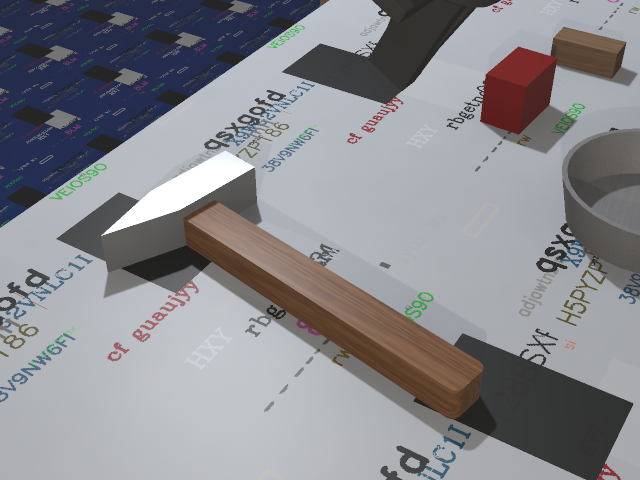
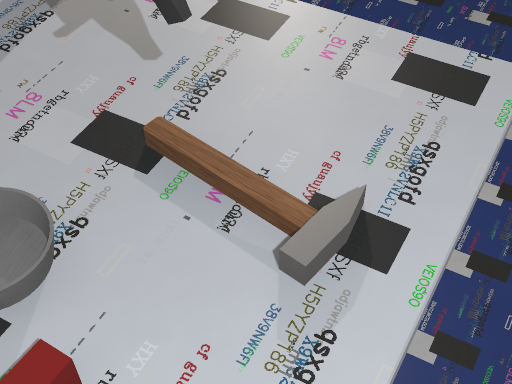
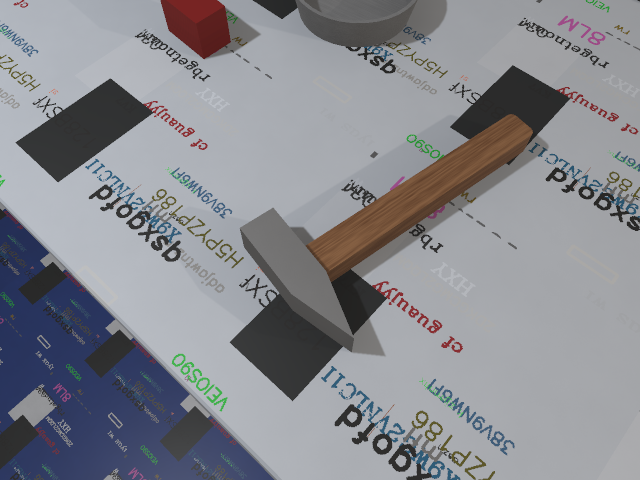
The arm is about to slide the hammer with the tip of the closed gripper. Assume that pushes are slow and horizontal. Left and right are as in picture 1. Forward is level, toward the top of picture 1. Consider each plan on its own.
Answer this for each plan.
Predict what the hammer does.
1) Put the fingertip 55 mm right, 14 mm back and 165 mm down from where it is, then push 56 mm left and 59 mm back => It slides, and turns clockwise by about 20° (seen from above).
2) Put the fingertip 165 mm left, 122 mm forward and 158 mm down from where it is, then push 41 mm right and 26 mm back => It slides, and turns counterclockwise by about 20° (seen from above).
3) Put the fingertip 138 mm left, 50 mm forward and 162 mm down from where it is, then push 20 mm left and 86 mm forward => It slides, and turns clockwise by about 60° (seen from above).
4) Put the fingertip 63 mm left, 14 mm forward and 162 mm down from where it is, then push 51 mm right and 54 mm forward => It slides, and turns counterclockwise by about 35° (seen from above).
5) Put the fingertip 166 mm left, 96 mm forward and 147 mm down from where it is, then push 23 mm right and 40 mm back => It slides, and turns counterclockwise by about 25° (seen from above).
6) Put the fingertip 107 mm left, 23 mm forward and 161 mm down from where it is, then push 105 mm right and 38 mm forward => It slides, and turns counterclockwise by about 30° (seen from above).
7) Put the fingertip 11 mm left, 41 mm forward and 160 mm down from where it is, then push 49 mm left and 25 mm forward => It slides, and turns clockwise by about 10° (seen from above).
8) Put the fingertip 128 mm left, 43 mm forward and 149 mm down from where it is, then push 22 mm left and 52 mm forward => It slides, and turns clockwise by about 25° (seen from above).
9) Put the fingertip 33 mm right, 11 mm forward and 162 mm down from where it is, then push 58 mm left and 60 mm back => It slides, and turns clockwise by about 25° (seen from above).
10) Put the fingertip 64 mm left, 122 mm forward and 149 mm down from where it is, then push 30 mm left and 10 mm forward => It slides, and turns counterclockwise by about 20° (seen from above).
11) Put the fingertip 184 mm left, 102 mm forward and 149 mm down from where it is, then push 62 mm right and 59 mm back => It slides, and turns counterclockwise by about 40° (seen from above).
